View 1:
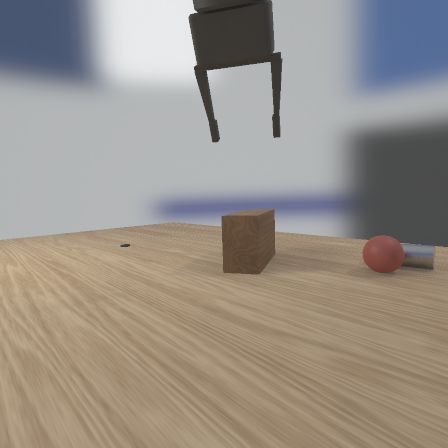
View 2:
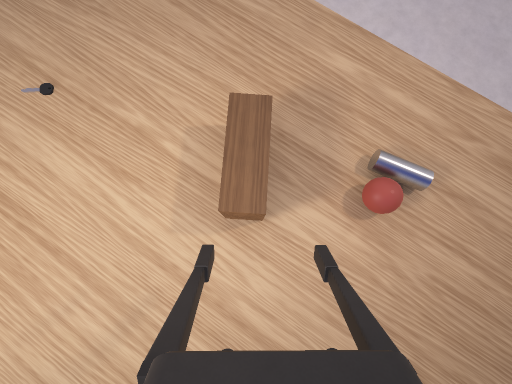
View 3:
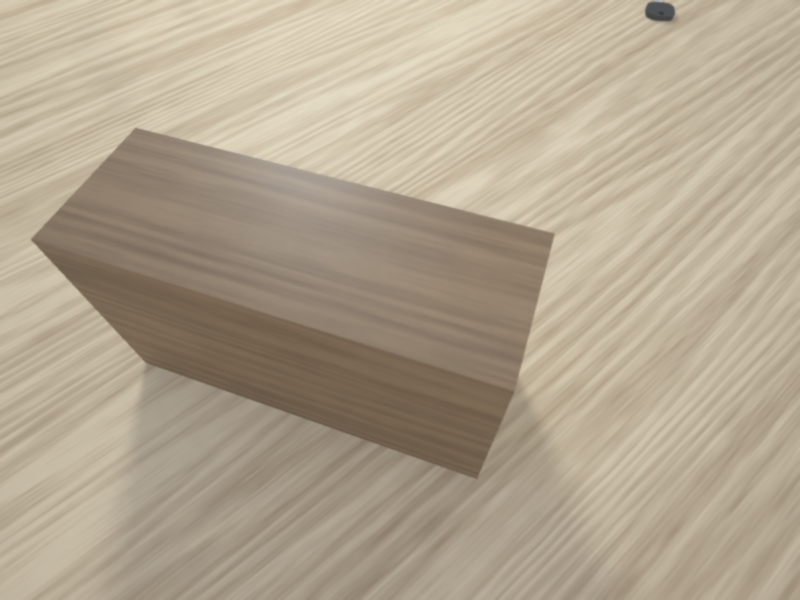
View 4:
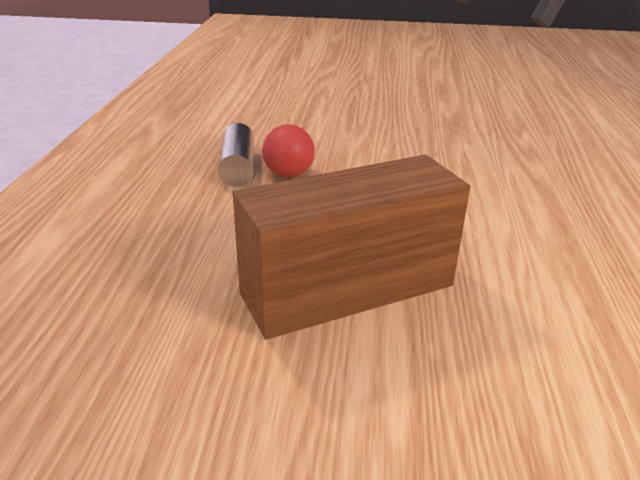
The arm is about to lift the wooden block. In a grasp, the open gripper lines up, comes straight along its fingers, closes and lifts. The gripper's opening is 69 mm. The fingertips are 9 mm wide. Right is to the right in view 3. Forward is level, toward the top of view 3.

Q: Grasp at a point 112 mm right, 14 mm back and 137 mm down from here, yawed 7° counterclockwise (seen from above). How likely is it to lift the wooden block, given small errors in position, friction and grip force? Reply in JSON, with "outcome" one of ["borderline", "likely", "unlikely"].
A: {"outcome": "likely"}
